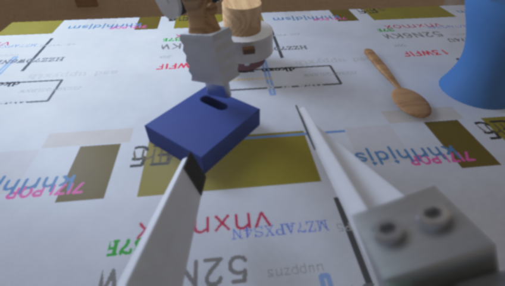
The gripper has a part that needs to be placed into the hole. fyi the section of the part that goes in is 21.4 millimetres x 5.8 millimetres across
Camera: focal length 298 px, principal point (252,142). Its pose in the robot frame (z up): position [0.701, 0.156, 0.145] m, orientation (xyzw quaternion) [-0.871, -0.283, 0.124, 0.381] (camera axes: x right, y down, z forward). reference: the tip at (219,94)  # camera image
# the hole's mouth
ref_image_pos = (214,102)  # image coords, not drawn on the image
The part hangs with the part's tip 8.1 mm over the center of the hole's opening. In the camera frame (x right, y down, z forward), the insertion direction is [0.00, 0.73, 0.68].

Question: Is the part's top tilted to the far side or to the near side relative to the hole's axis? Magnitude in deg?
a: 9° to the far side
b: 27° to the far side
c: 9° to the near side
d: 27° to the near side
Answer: a
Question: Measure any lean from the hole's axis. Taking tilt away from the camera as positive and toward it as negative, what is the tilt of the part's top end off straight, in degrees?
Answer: +9°
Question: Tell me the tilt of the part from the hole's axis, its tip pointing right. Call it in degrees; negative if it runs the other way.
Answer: 7
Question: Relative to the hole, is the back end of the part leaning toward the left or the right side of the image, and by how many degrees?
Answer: Toward the left side, 7 degrees
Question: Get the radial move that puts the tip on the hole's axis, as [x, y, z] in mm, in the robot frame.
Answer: [-5.2, -1.2, 0.0]
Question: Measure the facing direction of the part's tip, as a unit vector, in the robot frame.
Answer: [0.20, -0.02, -0.98]
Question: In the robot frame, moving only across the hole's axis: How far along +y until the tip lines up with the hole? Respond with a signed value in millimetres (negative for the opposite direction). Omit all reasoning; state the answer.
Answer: -1.2
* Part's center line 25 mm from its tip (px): (211,61)
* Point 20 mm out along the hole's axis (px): (211,78)
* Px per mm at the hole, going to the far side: 0.8
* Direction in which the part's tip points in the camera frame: [0.15, 0.81, 0.57]
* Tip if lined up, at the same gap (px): (213,93)
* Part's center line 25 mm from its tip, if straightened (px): (216,63)
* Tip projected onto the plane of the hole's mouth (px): (220,104)
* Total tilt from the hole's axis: 11°
